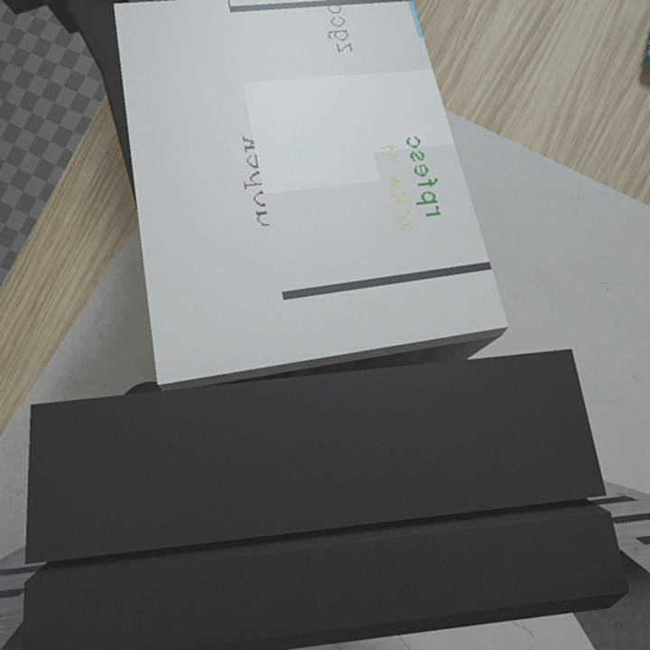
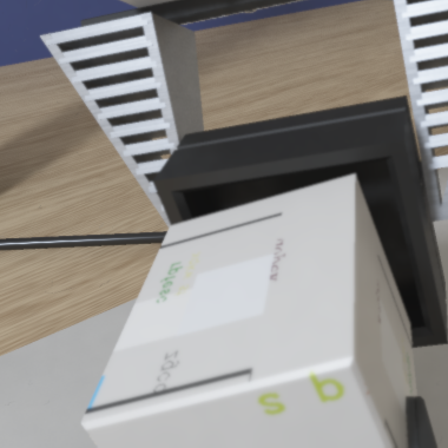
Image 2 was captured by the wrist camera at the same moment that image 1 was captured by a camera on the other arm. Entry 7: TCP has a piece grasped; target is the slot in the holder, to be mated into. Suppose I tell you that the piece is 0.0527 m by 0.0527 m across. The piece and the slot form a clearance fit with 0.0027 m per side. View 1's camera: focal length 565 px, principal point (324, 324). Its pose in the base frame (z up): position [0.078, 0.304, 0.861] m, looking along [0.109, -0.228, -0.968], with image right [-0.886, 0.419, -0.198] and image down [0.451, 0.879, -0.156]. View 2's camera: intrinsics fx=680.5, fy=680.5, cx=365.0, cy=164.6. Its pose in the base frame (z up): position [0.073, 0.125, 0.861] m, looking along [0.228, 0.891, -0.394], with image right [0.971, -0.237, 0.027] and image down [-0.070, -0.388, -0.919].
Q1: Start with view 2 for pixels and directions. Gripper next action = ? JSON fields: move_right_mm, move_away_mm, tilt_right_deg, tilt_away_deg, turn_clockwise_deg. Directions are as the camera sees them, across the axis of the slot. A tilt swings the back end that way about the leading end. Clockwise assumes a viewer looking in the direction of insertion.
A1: {"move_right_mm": 2.9, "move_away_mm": -1.3, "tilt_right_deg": -4, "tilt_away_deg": 2, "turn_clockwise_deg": 5}
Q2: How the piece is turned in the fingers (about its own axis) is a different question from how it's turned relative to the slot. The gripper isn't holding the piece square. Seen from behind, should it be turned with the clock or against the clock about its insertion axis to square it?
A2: It should be turned with the clock.
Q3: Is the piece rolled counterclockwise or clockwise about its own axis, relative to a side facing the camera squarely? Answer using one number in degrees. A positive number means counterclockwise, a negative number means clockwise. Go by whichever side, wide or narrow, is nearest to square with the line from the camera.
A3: 26
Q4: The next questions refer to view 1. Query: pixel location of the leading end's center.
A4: (324, 393)
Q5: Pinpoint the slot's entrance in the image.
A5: (308, 411)
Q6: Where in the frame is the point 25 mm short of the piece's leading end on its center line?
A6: (300, 272)
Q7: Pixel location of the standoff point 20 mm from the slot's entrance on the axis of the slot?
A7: (298, 311)
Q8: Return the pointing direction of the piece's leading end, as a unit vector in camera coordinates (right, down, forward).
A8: [0.19, 0.94, -0.27]
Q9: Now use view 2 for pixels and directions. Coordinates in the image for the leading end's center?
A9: (295, 274)
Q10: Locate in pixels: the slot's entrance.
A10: (307, 266)
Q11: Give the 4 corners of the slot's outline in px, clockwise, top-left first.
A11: (179, 196), (386, 163), (425, 331), (242, 352)
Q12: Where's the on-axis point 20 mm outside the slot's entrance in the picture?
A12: (296, 313)
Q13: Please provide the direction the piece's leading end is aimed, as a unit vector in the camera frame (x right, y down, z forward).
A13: [-0.01, -0.46, 0.89]
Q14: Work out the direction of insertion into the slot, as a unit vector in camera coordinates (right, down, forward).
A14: [0.07, -0.48, 0.88]
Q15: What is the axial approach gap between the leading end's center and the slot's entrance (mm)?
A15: 3 mm
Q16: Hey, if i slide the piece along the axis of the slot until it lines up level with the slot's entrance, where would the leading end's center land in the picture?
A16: (297, 267)
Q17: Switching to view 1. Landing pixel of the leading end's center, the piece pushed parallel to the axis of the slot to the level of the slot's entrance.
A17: (325, 409)
